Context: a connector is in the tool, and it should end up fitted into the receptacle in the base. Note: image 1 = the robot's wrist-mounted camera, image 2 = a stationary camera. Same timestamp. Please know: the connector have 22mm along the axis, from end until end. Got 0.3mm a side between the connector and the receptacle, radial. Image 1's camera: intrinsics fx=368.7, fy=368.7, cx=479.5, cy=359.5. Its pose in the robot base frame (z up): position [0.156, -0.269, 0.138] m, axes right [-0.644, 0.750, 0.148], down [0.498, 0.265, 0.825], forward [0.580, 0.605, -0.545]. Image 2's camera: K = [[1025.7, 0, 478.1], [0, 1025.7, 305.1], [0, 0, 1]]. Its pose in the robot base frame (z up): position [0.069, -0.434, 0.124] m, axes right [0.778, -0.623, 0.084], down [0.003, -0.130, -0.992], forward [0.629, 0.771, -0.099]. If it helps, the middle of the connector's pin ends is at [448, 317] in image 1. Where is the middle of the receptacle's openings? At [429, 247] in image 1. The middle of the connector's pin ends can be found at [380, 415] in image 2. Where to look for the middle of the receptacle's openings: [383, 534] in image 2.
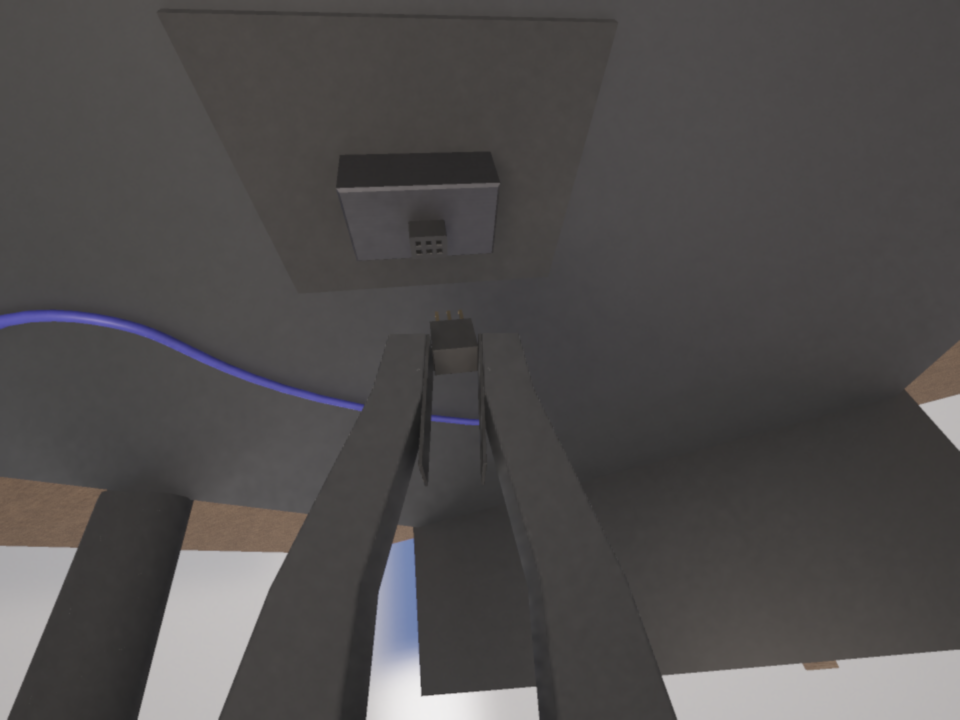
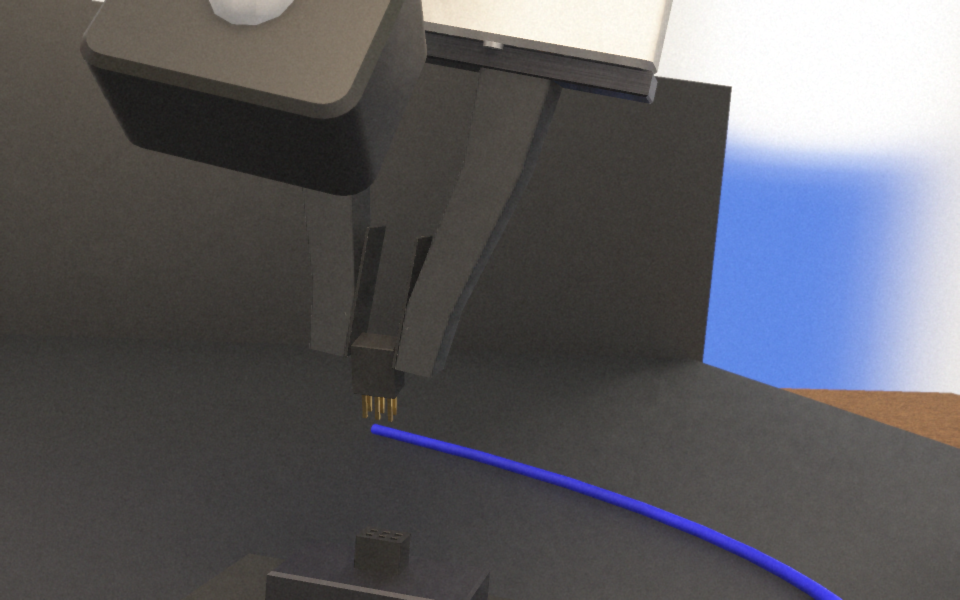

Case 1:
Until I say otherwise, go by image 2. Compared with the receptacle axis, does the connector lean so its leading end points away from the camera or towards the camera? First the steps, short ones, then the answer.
If it were straight, the connector would be seen about 78° from end-on
It's seen about 60° from end-on
Its rear end leans 78 - 60 = 18° towards the camera, so its leading end points away from the camera
So: Away

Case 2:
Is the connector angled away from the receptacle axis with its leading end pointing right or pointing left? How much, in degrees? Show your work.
Leading end at [380, 415]
20 mm back along its center line: [377, 347]
If it were straight, that would be at [385, 340]
The difference has a component of 7.3 px left
At about 3.87 px/mm, that's 7.3 / 3.87 = 1.9 mm
Its rear end leans asin(1.9 / 20) = 5° that way, so its leading end points right
So: 5° right

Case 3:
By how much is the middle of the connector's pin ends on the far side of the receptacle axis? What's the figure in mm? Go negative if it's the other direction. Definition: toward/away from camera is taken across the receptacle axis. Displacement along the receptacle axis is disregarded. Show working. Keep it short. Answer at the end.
Image 2: leading end at [380, 415], receptacle at [383, 534]
Image 1: leading end at [448, 317], receptacle at [429, 247]
Let g be the gap along the axis, d the offset away from image 2's camera, and s the offset to the right in image 2
s ≈ -3.4 mm
In image 2 it looks 30.5 mm out along the axis: 0.95 g + 0.32 d = 30.5
In image 1 it looks 20.3 mm out along the axis: 0.63 g + 0.74 d + 0.22 s = 20.3
Solving: g = 31.6 mm, d = 1.6 mm
So: 1.6

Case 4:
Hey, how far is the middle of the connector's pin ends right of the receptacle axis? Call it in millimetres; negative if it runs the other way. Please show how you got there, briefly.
Leading end at [380, 415], receptacle at [383, 534]
Gap along the axis ≈ 31.8 mm
Pushed straight in, it lands at [371, 532]
Its miss has a component of 12.7 px left
Scale that way ≈ 3.76 px/mm
Offset = 12.7 / 3.76 = 3.4 mm
So: -3.4
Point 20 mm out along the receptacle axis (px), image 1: [433, 289]
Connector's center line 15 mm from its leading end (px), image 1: [453, 345]
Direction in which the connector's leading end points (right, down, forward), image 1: [-0.15, -0.60, 0.78]
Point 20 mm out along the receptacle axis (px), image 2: [389, 461]
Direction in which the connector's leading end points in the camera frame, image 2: [-0.01, 0.91, 0.41]
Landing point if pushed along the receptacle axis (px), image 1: [439, 247]

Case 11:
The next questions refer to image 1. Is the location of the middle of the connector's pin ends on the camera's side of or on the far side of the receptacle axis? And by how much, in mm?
0.3 mm to the far side

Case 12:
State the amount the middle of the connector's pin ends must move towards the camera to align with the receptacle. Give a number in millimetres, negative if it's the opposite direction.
0.3
